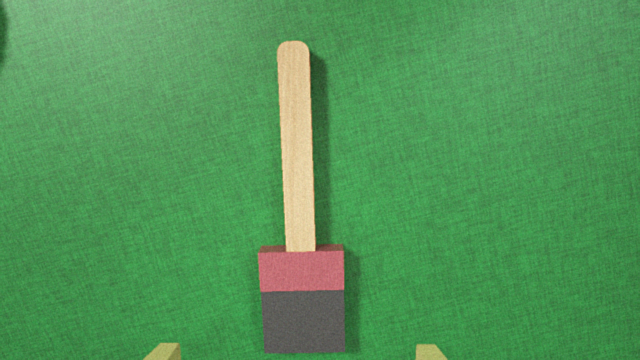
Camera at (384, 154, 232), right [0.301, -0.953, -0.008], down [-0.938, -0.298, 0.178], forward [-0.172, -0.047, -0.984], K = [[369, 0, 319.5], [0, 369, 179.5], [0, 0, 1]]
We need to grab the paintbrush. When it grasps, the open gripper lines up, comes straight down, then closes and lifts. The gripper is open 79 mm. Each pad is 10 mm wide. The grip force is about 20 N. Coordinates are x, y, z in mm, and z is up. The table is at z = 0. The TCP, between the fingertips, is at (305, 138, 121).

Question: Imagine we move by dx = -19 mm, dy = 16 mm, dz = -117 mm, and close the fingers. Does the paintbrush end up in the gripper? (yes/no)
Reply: no
